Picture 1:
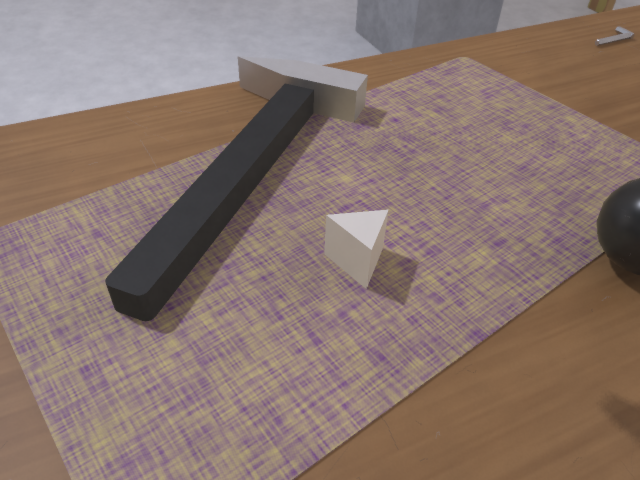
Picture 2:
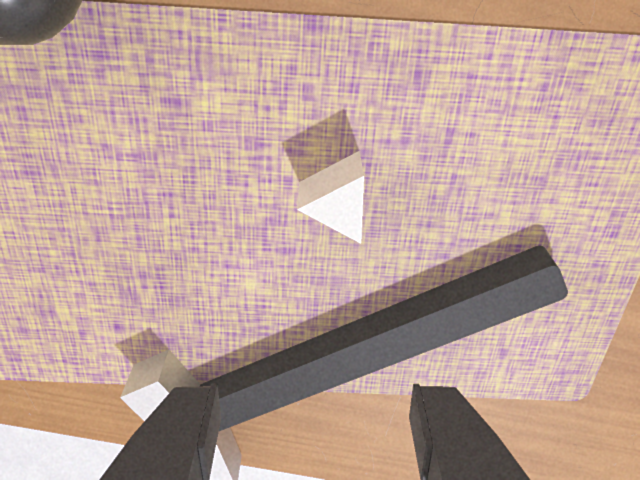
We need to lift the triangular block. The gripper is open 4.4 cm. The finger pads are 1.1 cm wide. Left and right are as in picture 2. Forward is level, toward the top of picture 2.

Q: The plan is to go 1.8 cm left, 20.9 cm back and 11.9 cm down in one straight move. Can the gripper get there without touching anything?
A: Yes
